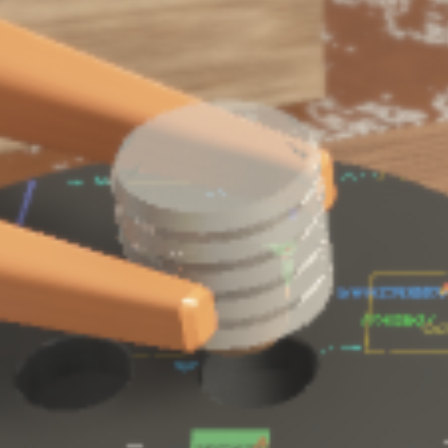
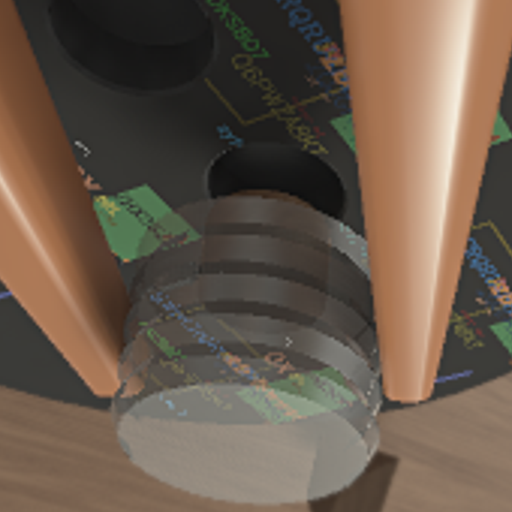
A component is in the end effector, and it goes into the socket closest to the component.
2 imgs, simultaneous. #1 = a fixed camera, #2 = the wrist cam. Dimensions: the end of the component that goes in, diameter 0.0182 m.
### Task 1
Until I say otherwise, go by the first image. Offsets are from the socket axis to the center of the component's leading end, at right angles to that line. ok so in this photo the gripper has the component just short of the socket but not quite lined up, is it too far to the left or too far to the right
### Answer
too far to the left
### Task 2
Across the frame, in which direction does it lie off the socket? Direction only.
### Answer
left
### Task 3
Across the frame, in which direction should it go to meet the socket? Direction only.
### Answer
right
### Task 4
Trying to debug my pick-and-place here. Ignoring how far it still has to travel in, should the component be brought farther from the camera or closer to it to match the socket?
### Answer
Closer
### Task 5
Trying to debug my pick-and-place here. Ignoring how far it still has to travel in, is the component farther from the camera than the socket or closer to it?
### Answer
Farther
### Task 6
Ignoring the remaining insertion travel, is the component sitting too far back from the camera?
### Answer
Yes.
